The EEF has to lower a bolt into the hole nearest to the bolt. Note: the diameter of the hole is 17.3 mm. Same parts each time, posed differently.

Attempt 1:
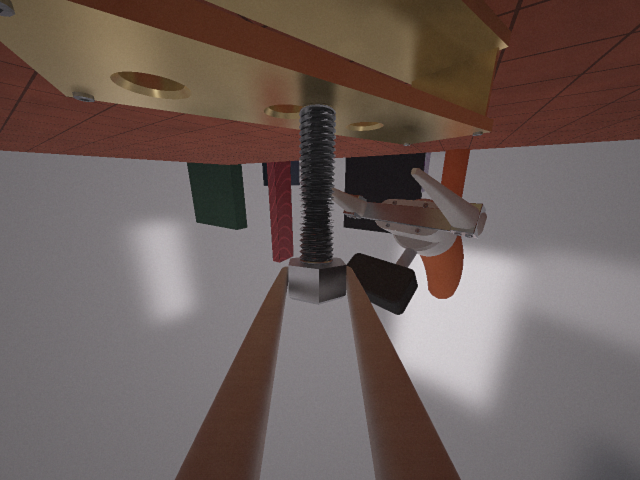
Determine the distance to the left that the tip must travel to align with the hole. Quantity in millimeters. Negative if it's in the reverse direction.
13.0

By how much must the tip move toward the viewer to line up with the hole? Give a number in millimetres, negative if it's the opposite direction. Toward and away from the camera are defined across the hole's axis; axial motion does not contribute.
-6.5

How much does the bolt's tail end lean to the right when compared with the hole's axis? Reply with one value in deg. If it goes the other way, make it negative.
-1

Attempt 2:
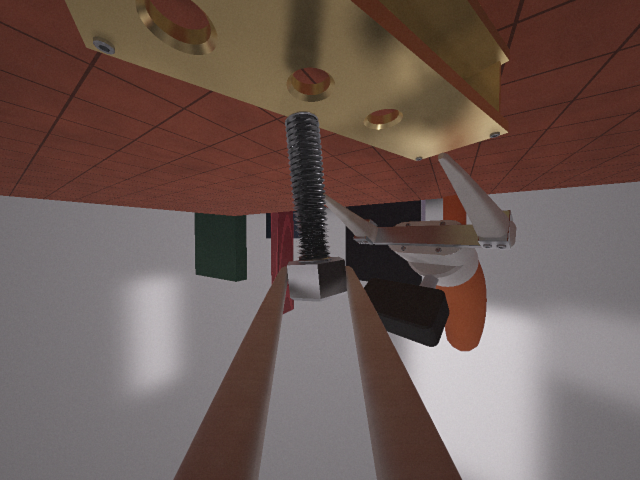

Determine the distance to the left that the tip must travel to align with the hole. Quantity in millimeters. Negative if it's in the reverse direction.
-4.2

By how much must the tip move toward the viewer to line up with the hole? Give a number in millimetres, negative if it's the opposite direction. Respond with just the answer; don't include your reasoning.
4.4

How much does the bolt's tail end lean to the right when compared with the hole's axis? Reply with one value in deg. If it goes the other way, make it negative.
5

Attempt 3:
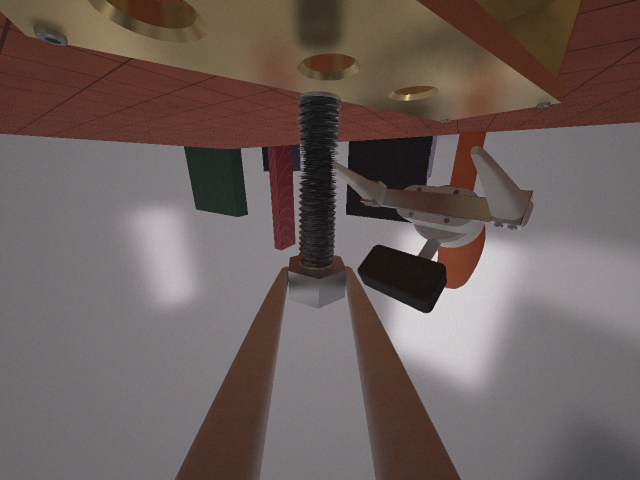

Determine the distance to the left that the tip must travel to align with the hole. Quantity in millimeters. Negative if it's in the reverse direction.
-3.3

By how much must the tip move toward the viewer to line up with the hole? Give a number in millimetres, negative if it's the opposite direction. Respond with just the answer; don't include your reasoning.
0.7

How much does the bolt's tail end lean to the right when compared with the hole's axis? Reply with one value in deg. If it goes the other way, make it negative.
-1

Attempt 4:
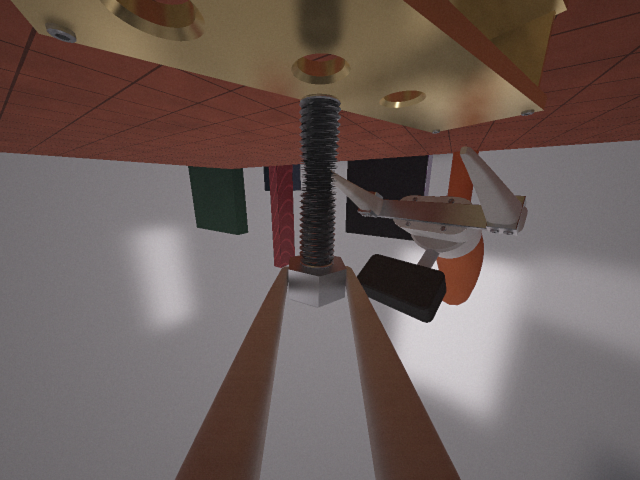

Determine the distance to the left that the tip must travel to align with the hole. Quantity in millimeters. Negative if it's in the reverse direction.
-0.1

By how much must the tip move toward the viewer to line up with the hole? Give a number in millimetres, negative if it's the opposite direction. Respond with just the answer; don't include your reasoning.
0.0

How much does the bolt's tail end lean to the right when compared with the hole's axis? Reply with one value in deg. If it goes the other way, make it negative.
-2

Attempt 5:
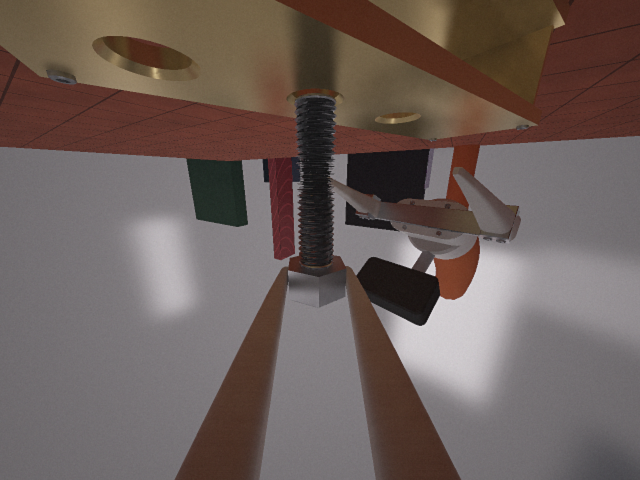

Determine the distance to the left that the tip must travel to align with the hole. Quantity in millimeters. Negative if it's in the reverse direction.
0.0

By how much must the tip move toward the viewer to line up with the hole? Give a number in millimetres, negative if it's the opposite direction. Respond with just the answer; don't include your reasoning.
0.0

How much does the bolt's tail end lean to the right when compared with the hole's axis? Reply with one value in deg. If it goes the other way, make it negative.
0

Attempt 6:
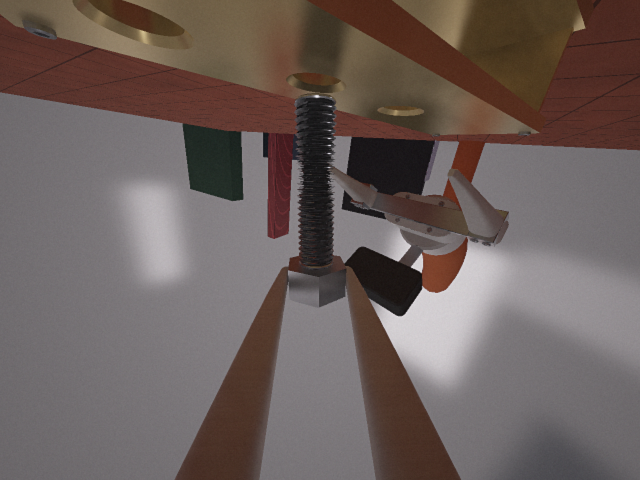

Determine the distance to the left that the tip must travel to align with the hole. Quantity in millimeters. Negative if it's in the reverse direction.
0.1

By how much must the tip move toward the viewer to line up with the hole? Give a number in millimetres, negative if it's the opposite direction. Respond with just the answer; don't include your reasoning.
2.1

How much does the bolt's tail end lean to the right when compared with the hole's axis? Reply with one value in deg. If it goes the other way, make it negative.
5

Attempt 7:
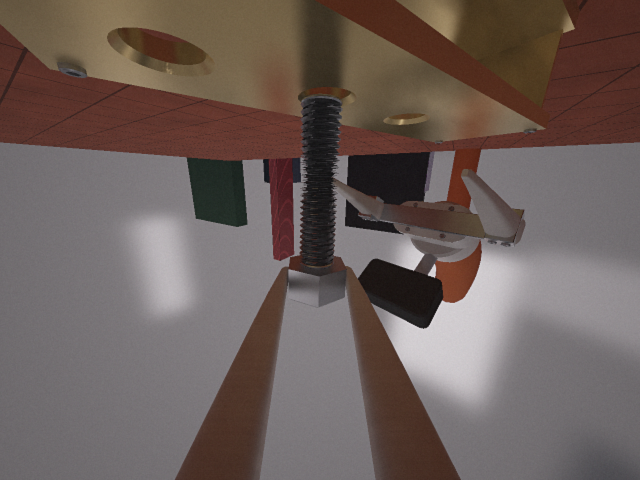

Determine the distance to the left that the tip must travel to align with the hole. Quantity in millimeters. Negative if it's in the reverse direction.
-1.8

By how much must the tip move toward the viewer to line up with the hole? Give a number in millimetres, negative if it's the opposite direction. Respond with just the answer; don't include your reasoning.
1.6

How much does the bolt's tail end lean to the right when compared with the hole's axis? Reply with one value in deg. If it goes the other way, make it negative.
-1

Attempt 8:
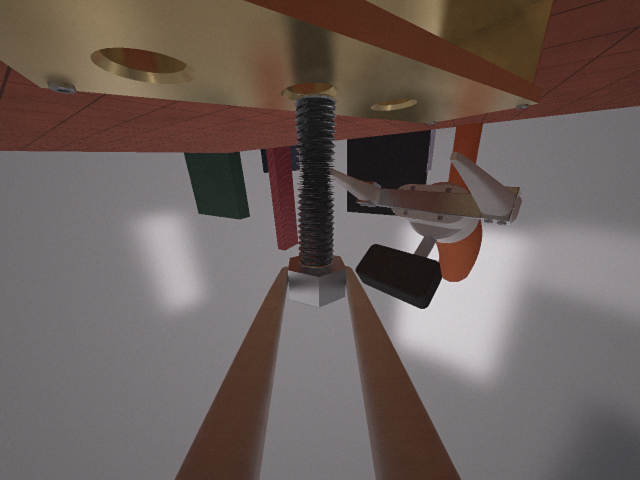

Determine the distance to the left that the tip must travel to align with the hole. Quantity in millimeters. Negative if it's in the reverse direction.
2.0

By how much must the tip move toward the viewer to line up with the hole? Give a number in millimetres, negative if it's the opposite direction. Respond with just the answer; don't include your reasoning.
-1.1

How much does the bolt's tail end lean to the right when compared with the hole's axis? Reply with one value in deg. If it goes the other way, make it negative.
-3
